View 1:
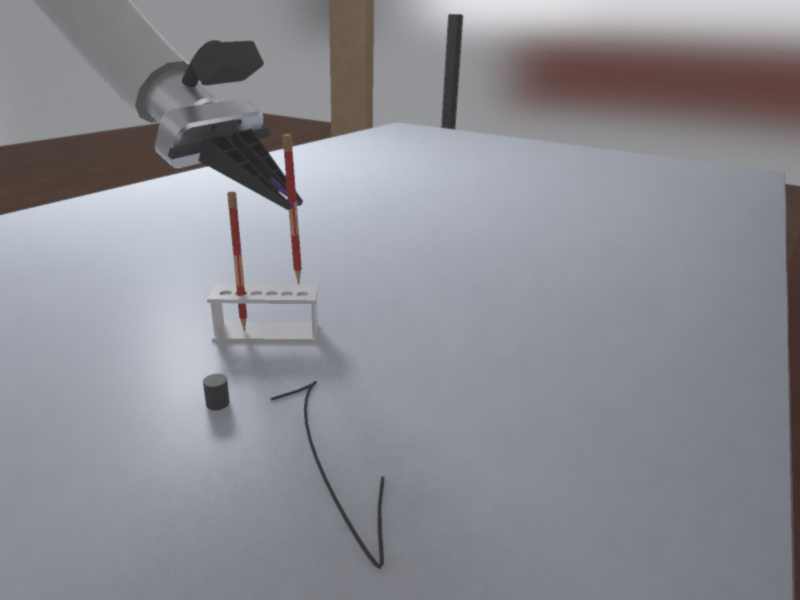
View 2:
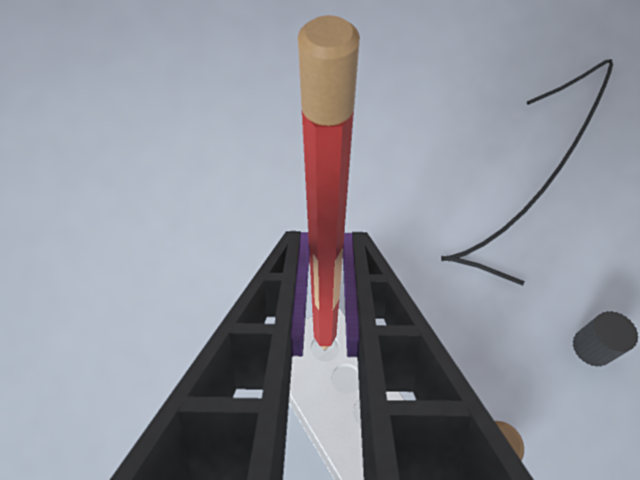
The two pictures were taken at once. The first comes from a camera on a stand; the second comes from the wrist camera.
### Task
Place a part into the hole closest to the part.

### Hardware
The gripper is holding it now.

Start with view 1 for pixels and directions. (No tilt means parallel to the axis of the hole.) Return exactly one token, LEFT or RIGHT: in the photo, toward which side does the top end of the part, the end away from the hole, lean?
LEFT
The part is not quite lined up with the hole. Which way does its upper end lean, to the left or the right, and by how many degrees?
To the left, 2°
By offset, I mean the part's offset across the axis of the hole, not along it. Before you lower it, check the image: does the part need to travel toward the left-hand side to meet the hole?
No
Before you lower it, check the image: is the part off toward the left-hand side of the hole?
Yes
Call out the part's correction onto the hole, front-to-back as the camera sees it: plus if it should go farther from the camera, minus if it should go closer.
-2.7 mm
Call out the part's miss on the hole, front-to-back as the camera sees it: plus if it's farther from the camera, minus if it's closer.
+2.7 mm
